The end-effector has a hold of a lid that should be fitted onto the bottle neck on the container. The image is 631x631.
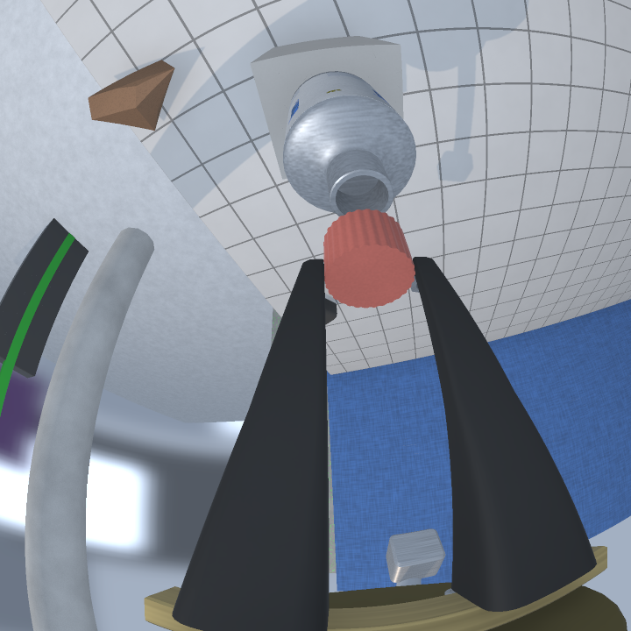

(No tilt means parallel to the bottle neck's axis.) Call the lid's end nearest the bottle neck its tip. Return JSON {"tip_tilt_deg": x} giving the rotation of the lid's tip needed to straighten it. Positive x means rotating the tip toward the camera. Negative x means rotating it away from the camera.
{"tip_tilt_deg": 3}
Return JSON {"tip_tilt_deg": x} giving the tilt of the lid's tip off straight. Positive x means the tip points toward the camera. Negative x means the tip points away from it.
{"tip_tilt_deg": -3}
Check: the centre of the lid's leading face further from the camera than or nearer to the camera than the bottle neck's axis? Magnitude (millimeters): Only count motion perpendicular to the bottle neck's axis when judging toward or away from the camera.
Further, 12.4 mm
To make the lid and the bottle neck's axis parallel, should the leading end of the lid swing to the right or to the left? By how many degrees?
Left, 1 deg
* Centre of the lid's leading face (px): (364,242)
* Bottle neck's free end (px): (362,198)
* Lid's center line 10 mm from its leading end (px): (368,265)
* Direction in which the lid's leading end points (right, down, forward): [0.00, -0.81, 0.59]
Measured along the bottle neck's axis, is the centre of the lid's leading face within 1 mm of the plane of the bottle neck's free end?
No
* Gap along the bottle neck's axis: 5.3 mm
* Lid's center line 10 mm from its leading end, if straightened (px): (369,266)
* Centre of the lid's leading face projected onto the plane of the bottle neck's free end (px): (361,231)
